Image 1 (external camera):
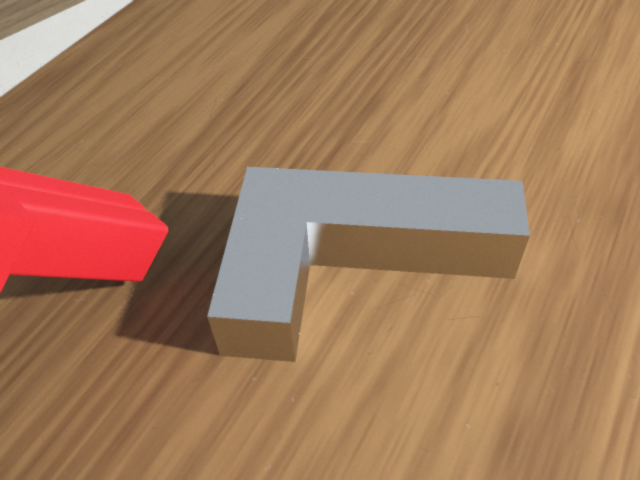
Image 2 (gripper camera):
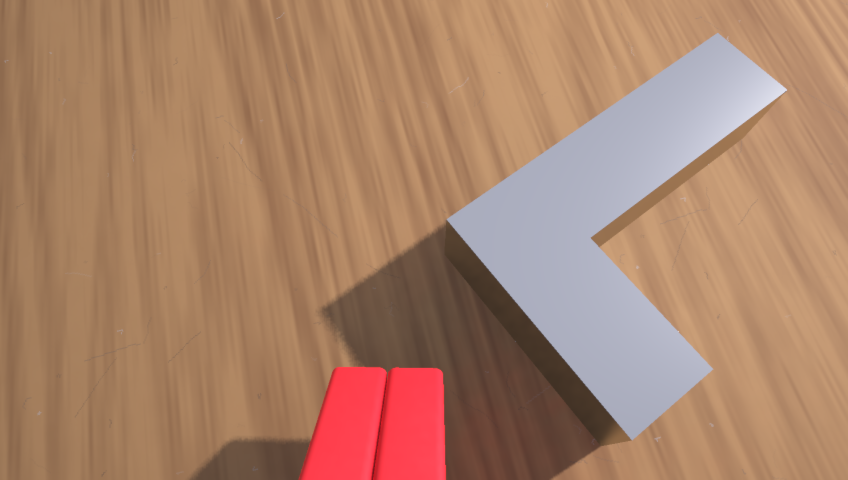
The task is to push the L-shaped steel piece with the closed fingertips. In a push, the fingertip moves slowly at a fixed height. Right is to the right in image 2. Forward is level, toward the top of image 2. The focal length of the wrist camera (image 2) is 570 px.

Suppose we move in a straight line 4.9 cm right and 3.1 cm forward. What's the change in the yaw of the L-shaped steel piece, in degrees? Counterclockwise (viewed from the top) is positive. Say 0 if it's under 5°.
13

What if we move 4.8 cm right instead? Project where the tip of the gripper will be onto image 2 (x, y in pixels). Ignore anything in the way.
(590, 407)

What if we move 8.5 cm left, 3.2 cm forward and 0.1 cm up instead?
(60, 278)

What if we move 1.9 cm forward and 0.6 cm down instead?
(391, 335)
